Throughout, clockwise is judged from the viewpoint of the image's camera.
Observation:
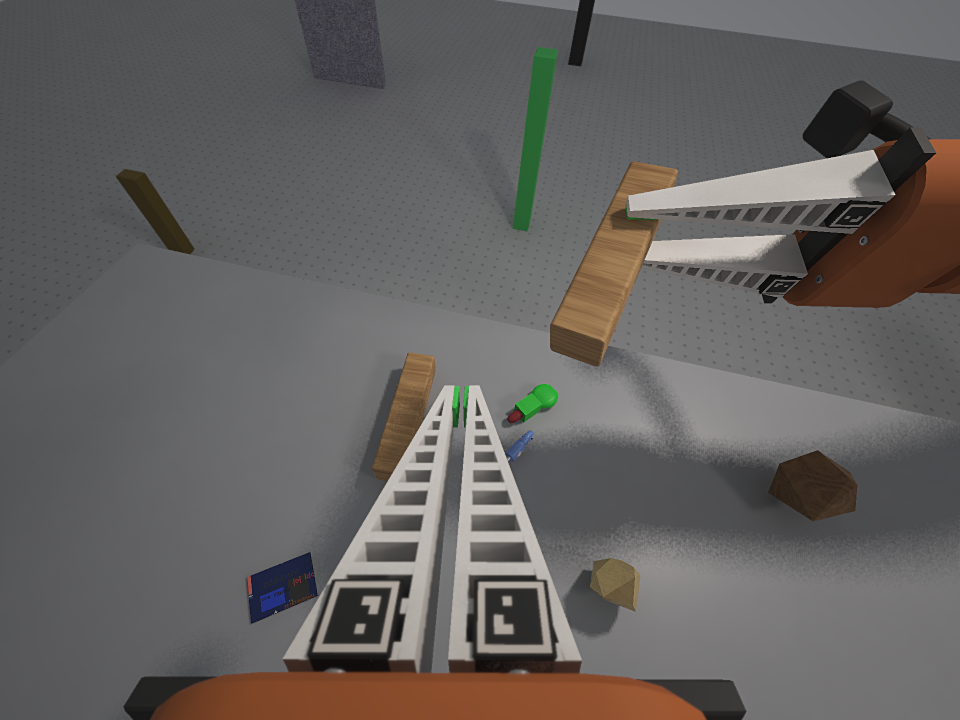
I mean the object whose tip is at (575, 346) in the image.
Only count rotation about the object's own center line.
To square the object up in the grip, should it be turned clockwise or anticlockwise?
Clockwise
